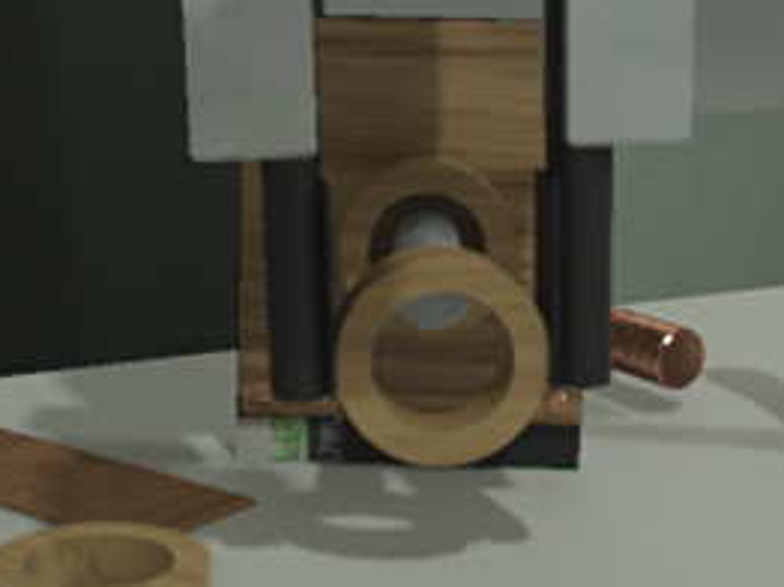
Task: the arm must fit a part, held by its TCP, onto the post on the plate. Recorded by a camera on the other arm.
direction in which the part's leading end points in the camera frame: [-0.06, -0.20, 0.98]

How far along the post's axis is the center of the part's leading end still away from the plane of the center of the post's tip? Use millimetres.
Hard to tell from nearly end-on: probably 0 to 11 mm. A side view would help.

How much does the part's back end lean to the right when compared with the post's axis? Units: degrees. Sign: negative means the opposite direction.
6.2

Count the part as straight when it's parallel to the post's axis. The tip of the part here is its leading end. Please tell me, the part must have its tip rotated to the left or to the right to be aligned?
To the right.
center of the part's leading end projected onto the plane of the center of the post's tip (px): (433, 341)
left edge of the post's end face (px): (399, 293)
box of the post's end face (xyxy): [399, 260, 466, 326]
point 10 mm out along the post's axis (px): (434, 304)

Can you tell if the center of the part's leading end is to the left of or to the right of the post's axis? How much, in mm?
0 mm
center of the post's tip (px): (432, 293)
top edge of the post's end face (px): (433, 260)

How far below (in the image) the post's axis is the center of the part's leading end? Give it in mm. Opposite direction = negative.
9

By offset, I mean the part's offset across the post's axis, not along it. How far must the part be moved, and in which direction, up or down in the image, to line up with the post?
9 mm up
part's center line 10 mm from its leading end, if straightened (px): (435, 360)
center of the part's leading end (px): (433, 346)
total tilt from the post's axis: 6.2 deg
